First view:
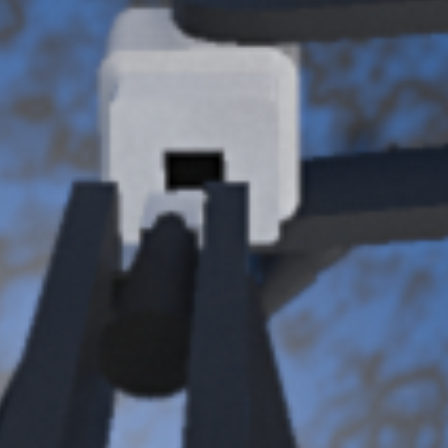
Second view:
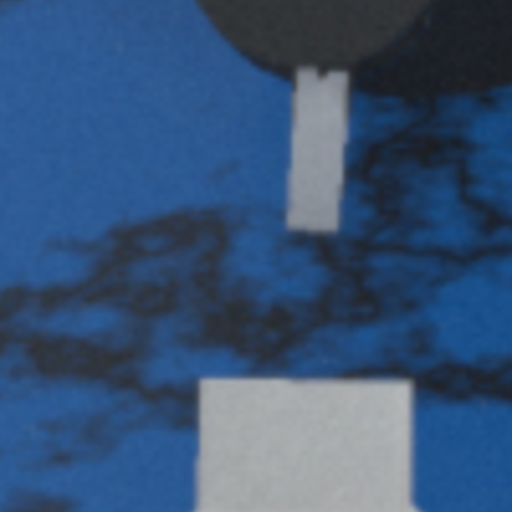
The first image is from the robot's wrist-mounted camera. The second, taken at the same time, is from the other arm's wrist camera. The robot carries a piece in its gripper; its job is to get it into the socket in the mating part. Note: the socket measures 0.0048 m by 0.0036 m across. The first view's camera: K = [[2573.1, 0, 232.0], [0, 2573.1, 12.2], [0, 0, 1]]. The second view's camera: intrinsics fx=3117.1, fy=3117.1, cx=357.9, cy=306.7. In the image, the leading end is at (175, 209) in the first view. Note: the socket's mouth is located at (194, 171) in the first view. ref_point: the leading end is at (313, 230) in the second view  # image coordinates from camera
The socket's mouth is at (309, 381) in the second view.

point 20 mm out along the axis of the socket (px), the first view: (183, 259)
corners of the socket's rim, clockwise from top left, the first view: (164, 150), (224, 150), (224, 192), (165, 193)
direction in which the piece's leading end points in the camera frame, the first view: [0.03, -0.21, 0.98]
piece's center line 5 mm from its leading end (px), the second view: (318, 147)
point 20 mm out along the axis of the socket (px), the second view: (316, 45)
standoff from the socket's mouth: 9.0 mm
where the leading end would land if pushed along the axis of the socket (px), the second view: (310, 381)
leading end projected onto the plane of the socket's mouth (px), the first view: (181, 171)
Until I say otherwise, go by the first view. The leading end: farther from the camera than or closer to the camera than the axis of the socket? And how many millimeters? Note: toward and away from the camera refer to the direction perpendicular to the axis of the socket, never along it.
farther, 0.2 mm
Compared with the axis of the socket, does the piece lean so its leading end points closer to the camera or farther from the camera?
farther
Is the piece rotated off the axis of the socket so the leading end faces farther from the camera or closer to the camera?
farther
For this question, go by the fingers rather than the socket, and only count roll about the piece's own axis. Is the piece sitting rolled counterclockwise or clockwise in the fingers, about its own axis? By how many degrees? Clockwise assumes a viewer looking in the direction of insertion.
counterclockwise, 2 deg
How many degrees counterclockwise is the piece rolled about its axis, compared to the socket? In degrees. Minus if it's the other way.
1
